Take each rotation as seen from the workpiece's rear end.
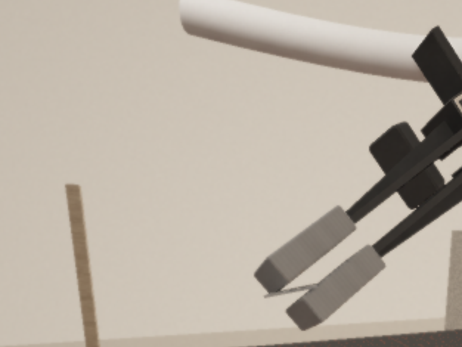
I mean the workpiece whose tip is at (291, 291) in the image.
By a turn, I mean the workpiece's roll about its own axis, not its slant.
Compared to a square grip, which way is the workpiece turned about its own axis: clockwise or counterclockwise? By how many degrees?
counterclockwise, 27°

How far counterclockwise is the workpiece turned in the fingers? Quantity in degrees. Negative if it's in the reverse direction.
27
